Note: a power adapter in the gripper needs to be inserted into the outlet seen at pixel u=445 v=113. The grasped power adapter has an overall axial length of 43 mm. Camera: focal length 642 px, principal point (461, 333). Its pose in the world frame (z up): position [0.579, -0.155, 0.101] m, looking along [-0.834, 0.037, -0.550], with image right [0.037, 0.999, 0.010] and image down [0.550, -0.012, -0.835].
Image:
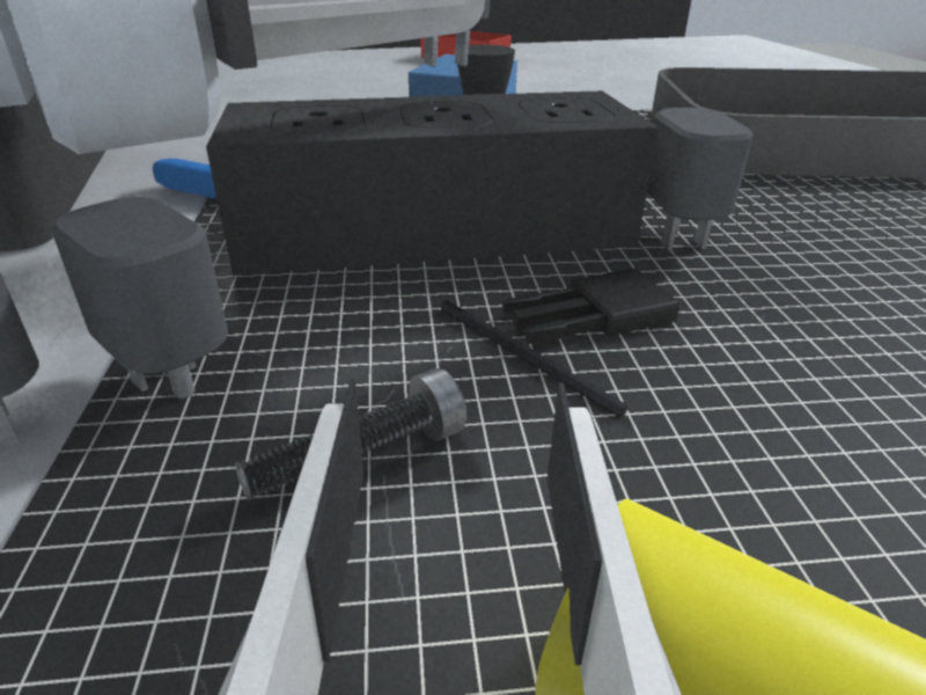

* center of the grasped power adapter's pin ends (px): (438, 62)
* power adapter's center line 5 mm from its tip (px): (439, 47)
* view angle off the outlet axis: 75 degrees
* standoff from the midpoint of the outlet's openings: 12 mm
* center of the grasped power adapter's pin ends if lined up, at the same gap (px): (445, 76)
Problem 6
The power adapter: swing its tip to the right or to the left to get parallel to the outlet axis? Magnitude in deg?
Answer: 4 degrees right
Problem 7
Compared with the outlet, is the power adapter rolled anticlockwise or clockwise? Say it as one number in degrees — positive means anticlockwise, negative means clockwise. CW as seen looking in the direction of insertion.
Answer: 21
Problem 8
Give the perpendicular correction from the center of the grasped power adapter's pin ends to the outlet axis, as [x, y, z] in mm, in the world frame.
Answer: [22.4, 2.1, 0.0]
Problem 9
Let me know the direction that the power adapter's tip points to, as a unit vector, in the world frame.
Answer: [0.03, -0.07, -1.00]
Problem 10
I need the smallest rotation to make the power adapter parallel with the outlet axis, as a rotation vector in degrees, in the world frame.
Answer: [4, 2, 0]
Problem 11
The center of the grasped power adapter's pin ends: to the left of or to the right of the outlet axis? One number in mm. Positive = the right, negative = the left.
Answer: -2
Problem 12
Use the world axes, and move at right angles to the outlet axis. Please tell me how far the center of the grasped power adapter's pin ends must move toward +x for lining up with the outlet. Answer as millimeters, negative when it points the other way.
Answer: 22
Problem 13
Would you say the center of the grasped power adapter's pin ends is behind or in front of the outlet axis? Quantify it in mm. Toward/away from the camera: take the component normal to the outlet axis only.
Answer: 22 mm behind
